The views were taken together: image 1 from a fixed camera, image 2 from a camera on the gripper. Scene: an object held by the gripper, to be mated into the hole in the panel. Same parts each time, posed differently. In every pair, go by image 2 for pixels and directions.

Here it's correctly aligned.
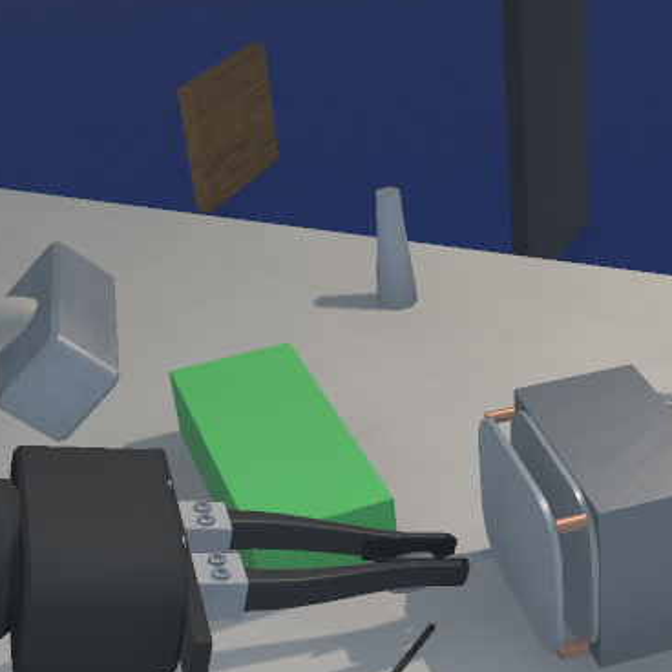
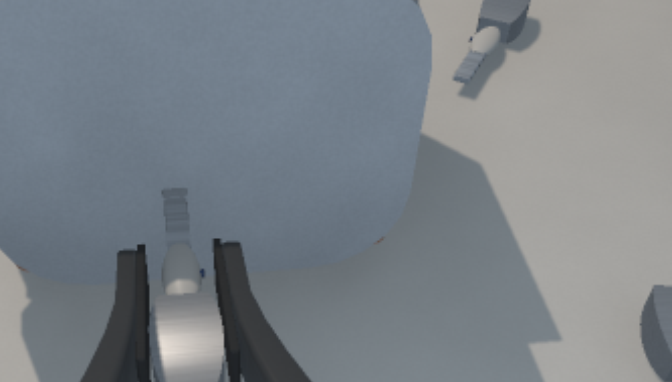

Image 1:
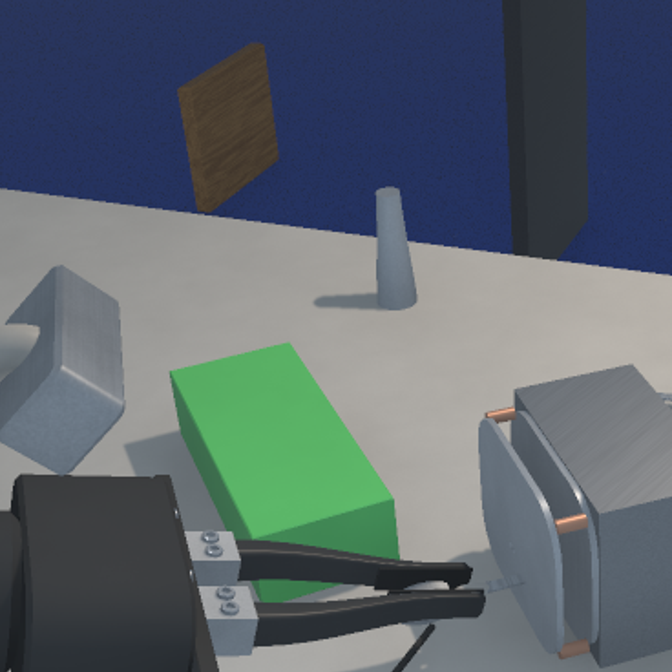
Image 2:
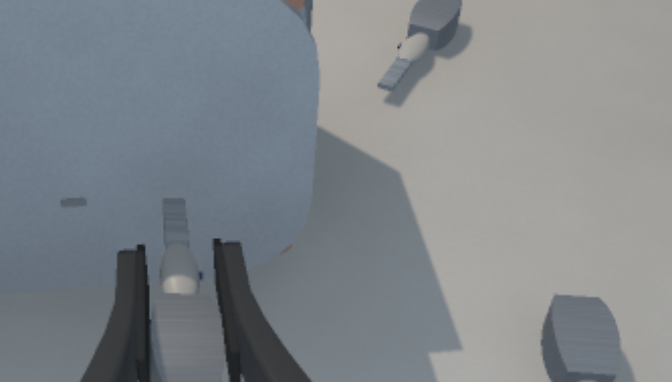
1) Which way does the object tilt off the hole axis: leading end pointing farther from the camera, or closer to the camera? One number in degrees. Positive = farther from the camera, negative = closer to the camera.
0

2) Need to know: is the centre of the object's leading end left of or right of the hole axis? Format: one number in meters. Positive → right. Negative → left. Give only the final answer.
0.0189

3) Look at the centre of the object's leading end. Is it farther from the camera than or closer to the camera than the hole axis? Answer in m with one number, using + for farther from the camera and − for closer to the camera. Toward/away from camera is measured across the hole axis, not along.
-0.0025
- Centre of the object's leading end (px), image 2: (173, 201)

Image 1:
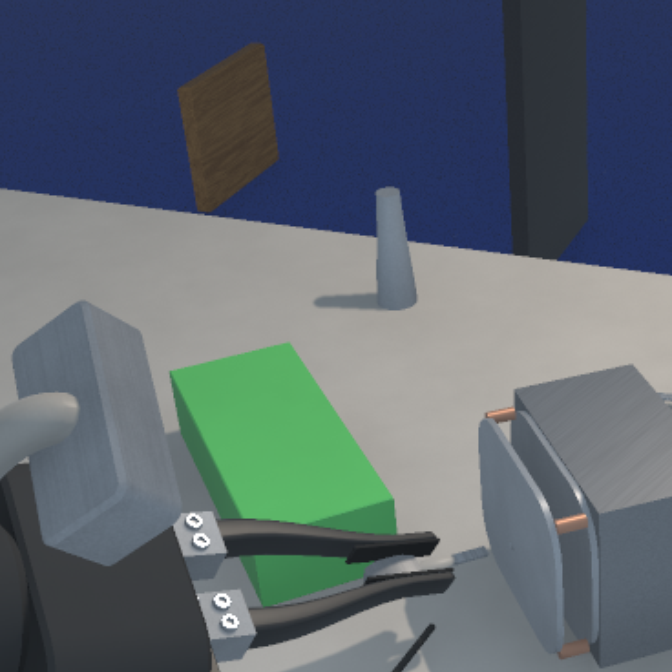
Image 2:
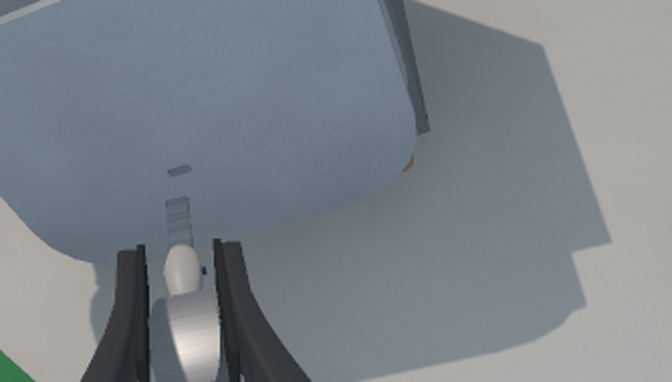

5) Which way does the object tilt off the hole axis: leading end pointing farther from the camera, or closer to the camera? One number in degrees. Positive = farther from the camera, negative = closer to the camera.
6

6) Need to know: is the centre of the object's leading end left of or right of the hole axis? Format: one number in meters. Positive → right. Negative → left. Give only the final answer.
-0.0002

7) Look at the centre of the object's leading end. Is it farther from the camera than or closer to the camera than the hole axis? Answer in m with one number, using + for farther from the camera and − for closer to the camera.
-0.0023
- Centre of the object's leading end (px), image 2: (177, 200)

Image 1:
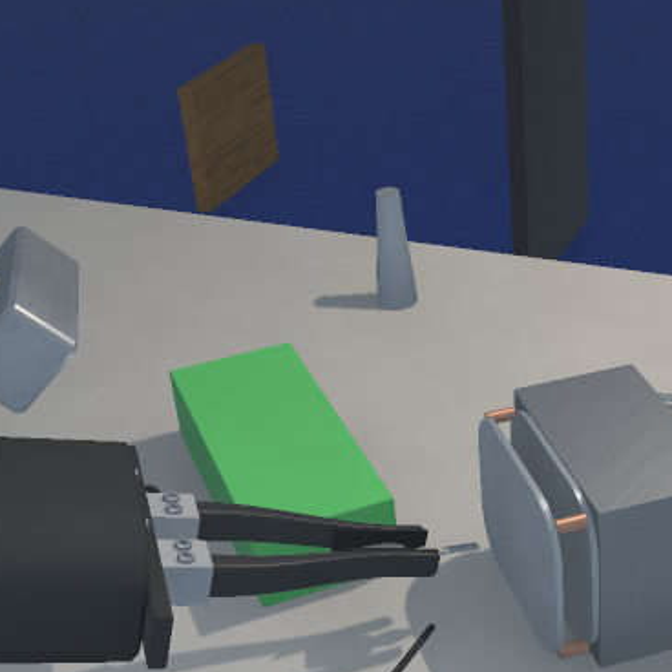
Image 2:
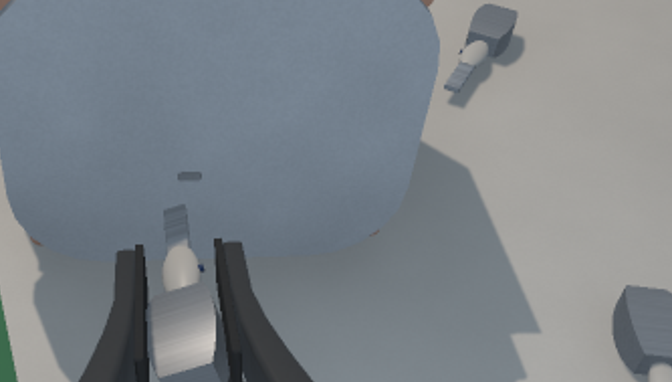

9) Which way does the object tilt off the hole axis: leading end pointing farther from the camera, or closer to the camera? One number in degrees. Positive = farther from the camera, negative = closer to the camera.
7

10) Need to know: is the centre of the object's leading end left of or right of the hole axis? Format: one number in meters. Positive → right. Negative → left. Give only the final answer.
-0.0034

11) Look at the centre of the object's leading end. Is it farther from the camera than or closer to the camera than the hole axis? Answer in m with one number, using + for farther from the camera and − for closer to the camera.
-0.0022
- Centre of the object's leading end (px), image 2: (175, 210)
